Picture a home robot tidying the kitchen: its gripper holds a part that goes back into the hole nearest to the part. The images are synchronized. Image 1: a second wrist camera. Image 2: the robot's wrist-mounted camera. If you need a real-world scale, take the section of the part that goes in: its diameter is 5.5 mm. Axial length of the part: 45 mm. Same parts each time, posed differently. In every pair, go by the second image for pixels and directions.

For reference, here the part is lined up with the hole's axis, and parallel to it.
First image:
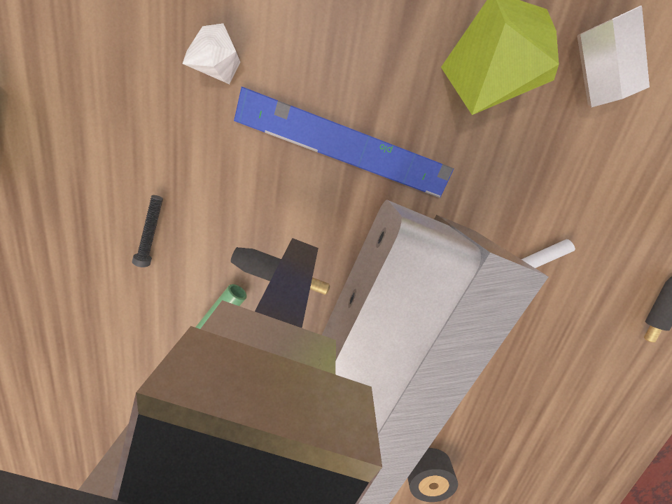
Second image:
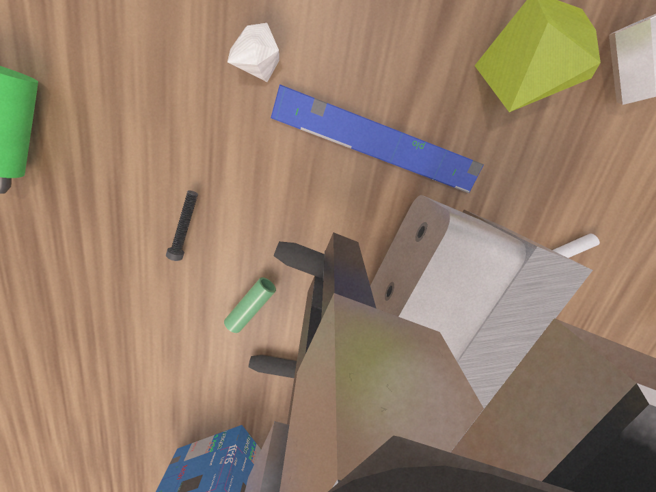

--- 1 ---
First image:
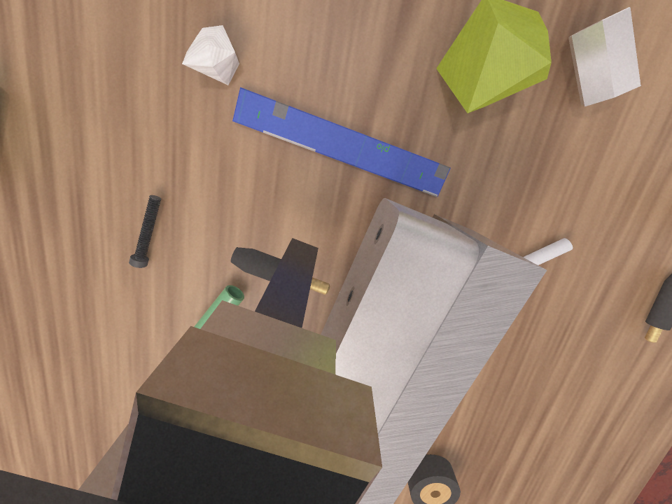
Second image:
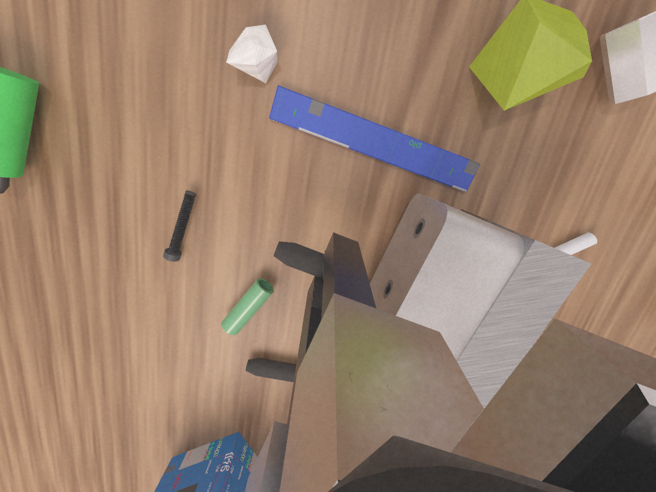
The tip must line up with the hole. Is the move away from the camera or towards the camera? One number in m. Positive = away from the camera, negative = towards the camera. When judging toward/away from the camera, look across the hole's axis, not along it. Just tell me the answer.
-0.0008
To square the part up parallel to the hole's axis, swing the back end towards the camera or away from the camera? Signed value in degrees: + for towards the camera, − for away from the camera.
-1
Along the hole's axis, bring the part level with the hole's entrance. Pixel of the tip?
[386, 290]

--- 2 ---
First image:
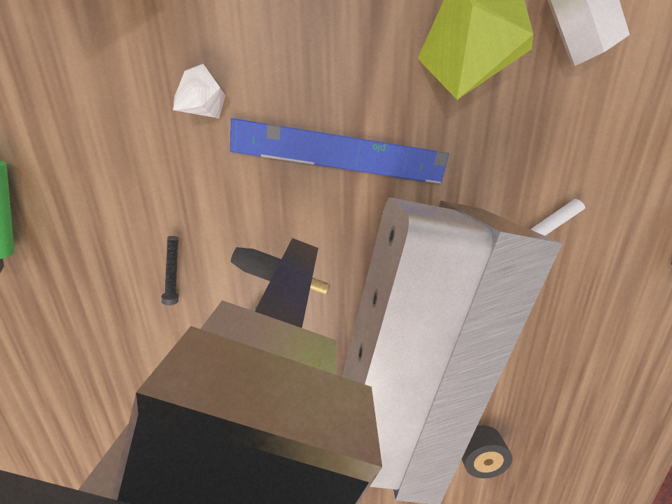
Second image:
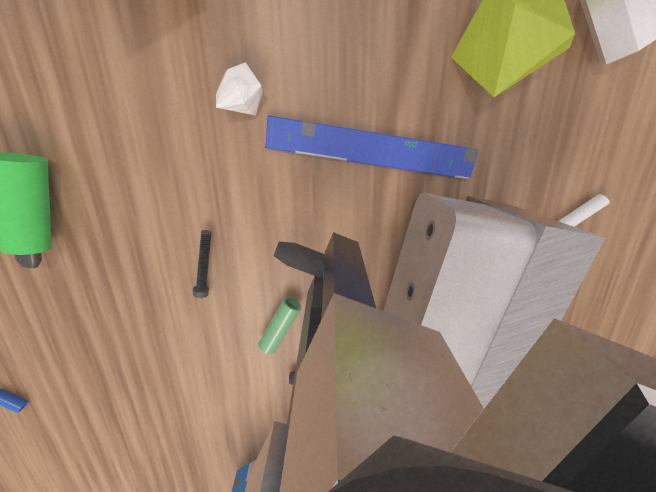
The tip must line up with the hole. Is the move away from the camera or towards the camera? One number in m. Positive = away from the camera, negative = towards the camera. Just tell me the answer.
0.0040
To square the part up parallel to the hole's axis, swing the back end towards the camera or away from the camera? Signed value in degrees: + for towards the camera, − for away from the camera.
-3
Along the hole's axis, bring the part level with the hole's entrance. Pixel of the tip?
[413, 290]

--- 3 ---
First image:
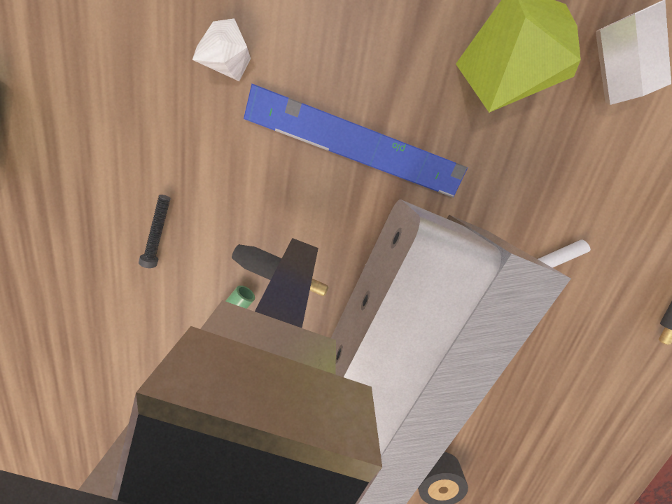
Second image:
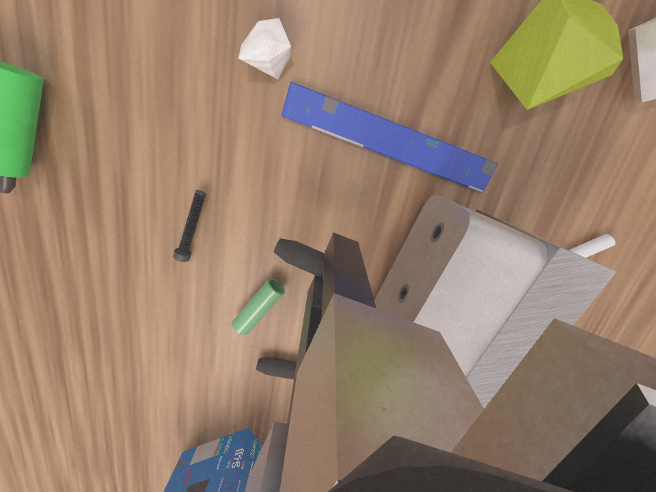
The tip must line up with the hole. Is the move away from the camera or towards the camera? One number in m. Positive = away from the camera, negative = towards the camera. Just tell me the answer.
-0.0021
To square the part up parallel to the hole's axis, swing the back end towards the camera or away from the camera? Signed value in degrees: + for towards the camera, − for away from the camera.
6
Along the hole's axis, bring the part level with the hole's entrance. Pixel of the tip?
[400, 297]

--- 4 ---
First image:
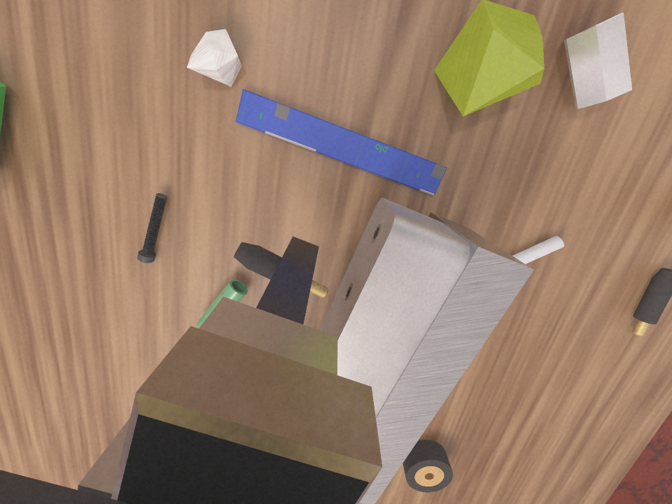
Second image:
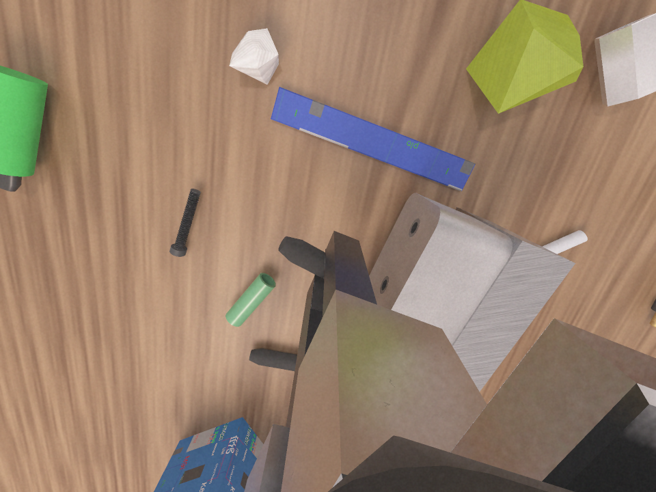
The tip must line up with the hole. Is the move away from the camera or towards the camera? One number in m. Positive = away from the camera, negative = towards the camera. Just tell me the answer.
0.0017
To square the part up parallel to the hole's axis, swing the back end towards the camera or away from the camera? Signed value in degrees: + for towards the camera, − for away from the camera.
-15
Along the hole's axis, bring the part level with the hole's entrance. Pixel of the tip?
[382, 293]
